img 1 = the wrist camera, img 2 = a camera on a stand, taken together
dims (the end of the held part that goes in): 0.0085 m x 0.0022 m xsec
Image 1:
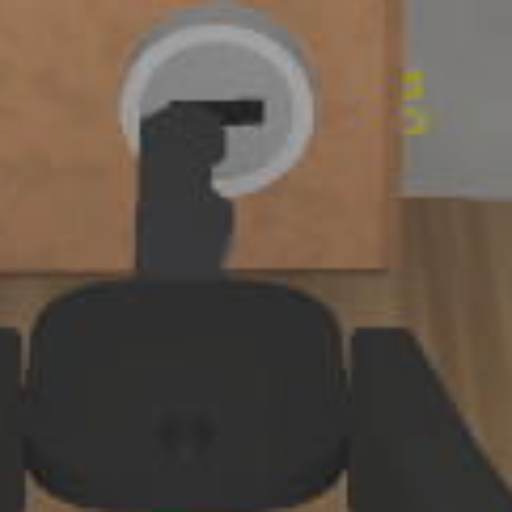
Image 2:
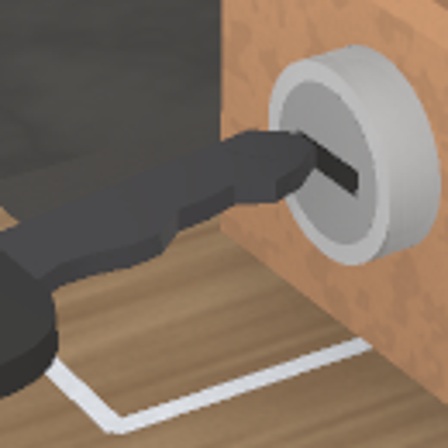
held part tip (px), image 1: (186, 113)
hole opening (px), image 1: (216, 112)
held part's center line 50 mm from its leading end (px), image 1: (186, 460)
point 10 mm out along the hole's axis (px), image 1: (215, 160)
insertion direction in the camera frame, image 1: [0.03, -0.40, 0.92]
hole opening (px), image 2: (327, 163)
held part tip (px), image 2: (305, 149)
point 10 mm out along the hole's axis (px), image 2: (229, 194)
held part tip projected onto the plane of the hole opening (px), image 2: (308, 148)
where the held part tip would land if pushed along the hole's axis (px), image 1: (186, 111)
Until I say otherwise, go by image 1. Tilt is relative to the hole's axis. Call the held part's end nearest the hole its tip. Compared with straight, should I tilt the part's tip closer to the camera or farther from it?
Farther from the camera.
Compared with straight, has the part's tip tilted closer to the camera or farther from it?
Closer to the camera.
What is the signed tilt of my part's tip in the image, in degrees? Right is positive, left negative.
-2°
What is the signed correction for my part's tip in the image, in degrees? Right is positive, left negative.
2°
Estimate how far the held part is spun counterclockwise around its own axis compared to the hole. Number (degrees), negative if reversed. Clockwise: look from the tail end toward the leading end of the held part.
-2
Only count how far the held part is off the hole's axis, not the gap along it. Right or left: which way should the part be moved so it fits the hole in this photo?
right
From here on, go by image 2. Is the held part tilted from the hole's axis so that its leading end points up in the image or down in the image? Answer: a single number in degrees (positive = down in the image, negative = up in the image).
-4
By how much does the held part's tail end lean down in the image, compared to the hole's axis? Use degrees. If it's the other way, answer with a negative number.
4
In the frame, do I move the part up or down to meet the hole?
down
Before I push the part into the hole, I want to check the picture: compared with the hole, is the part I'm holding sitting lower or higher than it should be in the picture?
higher
